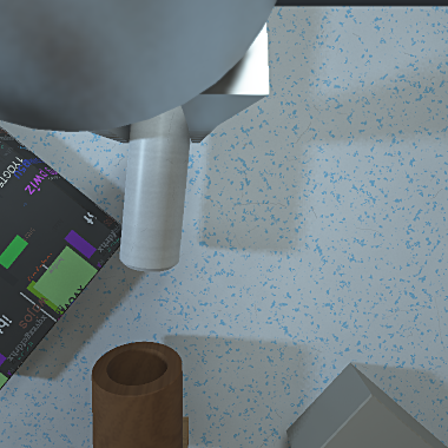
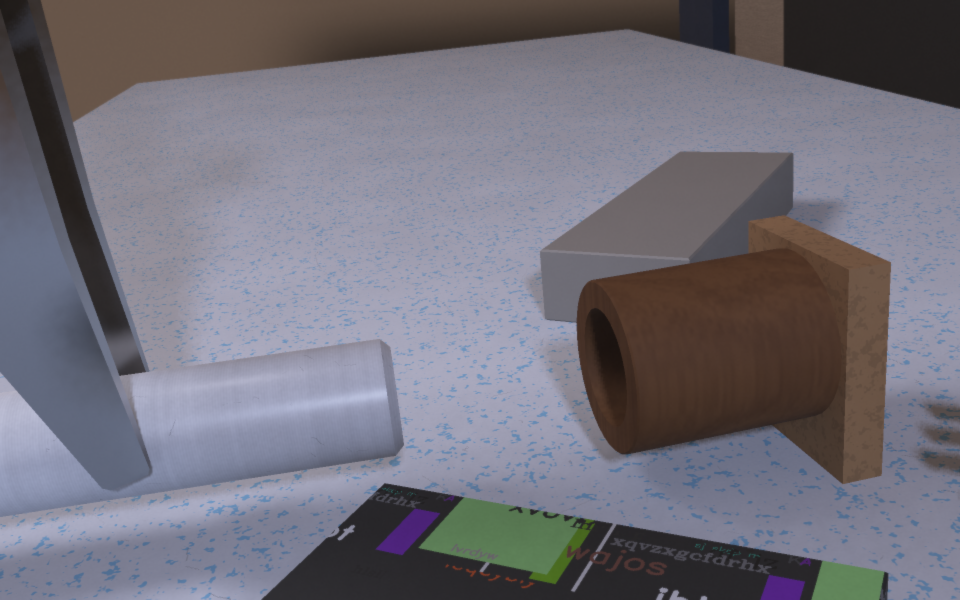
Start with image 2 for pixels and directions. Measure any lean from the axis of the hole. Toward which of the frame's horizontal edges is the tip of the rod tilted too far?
Toward the bottom edge

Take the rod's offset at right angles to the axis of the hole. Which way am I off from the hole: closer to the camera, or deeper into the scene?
Deeper into the scene.

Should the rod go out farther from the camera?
No

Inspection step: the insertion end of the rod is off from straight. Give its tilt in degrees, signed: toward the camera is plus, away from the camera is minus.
5°

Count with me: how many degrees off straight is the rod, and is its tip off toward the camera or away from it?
5 degrees, toward the camera.

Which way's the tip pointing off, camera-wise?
Toward the camera.

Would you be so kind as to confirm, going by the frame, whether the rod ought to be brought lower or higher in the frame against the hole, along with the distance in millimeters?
Lower, 2.2 mm

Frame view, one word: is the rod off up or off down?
up

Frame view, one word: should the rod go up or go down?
down
